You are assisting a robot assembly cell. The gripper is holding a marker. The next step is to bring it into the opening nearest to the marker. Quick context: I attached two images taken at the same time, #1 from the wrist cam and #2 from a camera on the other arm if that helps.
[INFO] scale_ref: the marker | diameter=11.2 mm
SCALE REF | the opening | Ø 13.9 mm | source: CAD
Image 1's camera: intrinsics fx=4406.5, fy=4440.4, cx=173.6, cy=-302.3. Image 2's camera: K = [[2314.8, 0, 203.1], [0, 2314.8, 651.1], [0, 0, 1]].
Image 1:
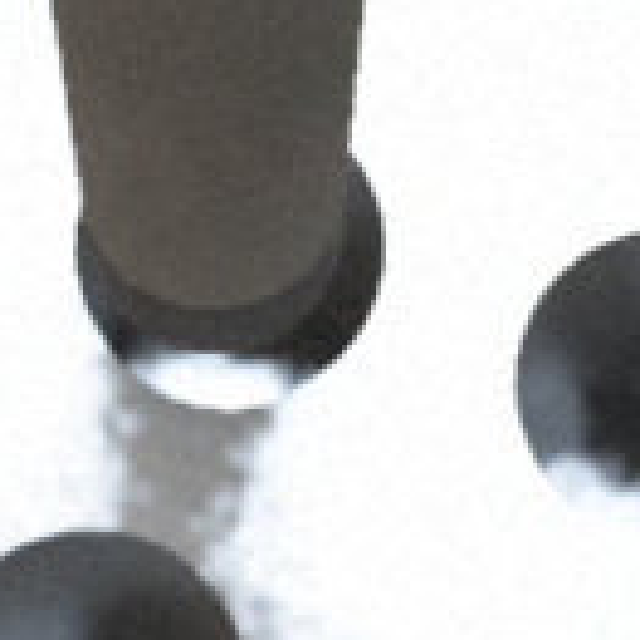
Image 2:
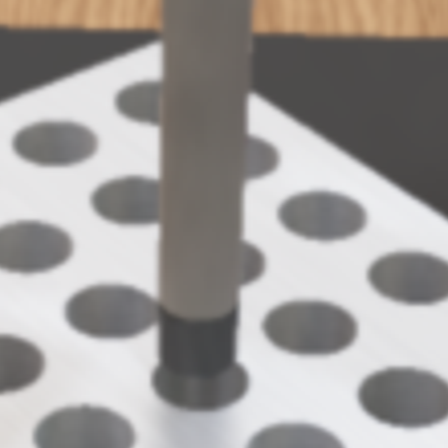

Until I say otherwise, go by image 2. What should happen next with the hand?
It's lined up and straight, so push it straight in.

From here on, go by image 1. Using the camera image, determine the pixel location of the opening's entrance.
(230, 246)

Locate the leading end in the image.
(213, 229)

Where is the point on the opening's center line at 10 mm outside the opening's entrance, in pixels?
(229, 195)

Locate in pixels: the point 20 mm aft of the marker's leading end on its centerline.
(210, 118)

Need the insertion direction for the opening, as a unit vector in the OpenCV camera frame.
[0.01, 0.33, 0.95]

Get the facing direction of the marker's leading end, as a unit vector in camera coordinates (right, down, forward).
[0.01, 0.33, 0.95]

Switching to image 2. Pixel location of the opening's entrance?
(200, 380)

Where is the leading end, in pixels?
(197, 358)

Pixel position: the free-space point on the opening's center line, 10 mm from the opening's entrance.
(202, 321)

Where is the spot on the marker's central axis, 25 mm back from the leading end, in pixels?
(201, 202)

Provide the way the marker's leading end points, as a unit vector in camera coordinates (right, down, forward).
[-0.03, 0.72, 0.70]

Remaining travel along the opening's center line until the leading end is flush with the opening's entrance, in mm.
3 mm

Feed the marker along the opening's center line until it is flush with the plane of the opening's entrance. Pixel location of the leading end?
(196, 378)

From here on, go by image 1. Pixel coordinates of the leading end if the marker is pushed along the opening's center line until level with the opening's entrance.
(213, 245)
